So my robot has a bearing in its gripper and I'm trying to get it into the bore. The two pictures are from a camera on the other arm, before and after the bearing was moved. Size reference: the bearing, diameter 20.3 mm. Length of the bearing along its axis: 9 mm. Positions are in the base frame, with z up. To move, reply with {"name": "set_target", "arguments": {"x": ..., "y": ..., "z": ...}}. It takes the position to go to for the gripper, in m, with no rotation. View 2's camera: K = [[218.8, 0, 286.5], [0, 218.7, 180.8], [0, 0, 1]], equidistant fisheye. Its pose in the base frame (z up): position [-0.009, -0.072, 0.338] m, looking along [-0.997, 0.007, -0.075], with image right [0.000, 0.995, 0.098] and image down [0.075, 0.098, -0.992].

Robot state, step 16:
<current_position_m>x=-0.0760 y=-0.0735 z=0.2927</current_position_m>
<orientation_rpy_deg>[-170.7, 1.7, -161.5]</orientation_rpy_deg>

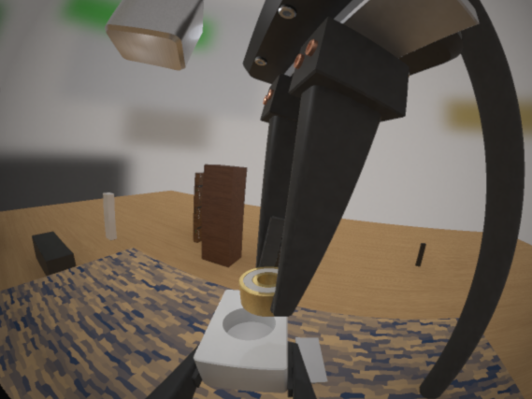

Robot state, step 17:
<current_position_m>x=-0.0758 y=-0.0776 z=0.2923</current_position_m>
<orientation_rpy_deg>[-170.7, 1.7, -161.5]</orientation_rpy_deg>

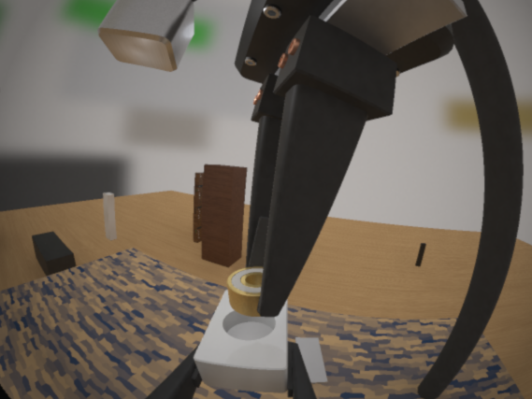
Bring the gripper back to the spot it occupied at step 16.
{"name": "set_target", "arguments": {"x": -0.0760, "y": -0.0735, "z": 0.2927}}
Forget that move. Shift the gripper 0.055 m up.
{"name": "set_target", "arguments": {"x": -0.0758, "y": -0.0776, "z": 0.3473}}
